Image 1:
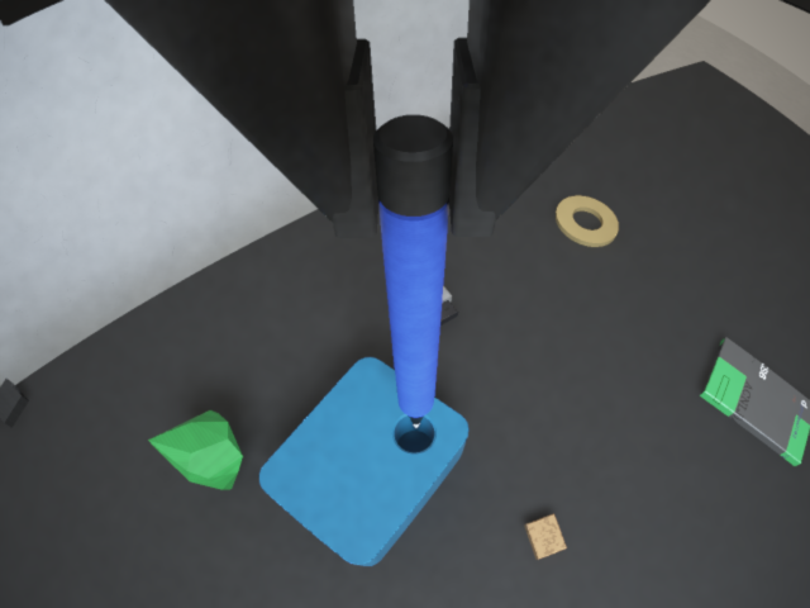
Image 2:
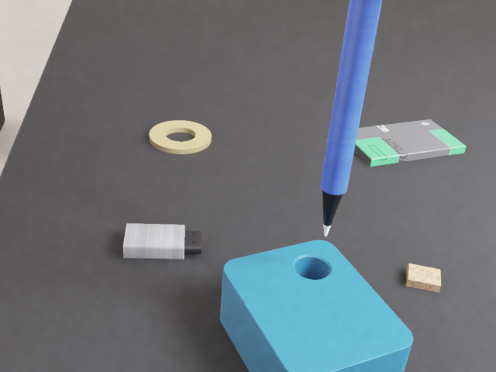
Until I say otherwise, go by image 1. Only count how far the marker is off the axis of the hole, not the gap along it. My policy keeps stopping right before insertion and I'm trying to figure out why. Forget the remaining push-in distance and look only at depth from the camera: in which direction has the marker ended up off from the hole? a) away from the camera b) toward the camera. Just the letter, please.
b
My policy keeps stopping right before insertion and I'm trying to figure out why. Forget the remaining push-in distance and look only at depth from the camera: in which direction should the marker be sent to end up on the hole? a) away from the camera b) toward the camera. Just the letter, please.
a
